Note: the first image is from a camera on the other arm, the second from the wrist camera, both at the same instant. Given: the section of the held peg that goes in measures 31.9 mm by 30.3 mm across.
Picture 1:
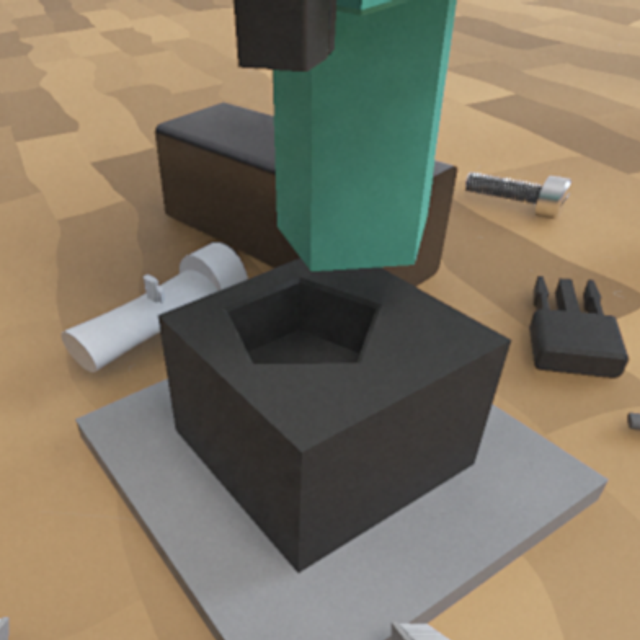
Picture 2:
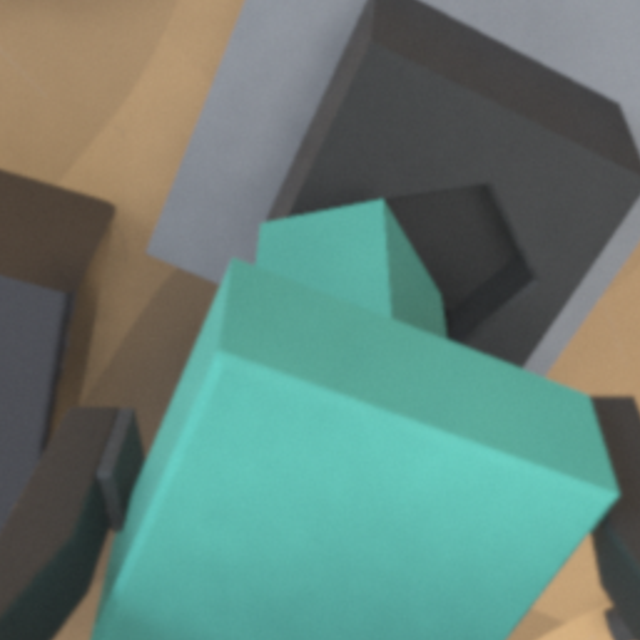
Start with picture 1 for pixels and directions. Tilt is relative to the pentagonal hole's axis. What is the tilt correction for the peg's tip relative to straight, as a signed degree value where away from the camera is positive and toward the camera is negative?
-3°
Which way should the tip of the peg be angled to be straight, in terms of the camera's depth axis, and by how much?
Toward the camera, 3°
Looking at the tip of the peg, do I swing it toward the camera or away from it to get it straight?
Toward
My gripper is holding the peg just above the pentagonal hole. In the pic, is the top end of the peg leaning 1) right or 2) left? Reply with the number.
2
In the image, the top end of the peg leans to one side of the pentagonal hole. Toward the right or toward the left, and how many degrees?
Toward the left, 2°
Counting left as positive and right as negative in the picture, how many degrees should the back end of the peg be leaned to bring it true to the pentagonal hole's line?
-2°
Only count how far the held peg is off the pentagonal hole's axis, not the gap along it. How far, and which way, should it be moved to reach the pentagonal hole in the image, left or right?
9.8 mm left
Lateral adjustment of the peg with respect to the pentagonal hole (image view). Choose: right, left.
Left
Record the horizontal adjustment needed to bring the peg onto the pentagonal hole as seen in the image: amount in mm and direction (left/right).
9.8 mm left
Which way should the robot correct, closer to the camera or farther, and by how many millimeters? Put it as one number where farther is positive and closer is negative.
-14.1 mm
